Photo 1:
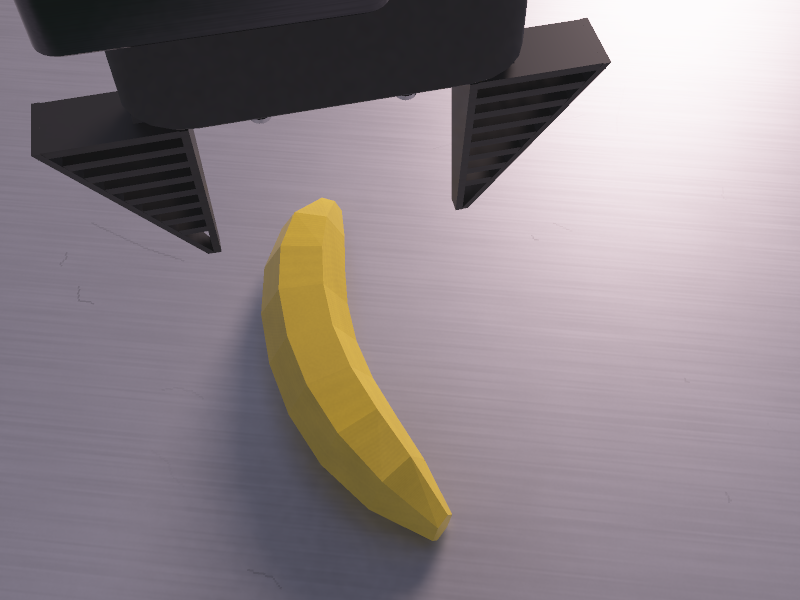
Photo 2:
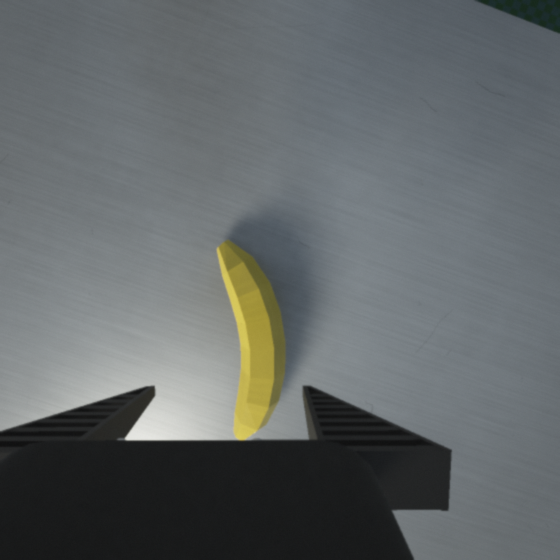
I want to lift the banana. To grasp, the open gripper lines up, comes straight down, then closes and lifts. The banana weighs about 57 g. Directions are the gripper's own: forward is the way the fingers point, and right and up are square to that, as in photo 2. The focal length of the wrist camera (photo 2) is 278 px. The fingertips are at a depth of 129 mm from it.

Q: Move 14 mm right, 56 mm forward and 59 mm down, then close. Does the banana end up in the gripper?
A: No

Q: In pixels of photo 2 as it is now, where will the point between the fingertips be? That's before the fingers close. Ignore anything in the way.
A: (264, 435)

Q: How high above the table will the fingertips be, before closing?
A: 13 mm

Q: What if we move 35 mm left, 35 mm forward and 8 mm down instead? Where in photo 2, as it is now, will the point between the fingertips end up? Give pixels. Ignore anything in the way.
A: (179, 376)

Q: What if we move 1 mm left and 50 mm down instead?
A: (229, 492)

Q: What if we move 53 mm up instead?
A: (227, 276)

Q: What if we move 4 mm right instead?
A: (236, 390)

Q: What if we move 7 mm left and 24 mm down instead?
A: (214, 440)

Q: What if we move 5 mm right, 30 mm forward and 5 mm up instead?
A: (246, 357)

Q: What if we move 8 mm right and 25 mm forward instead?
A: (250, 369)
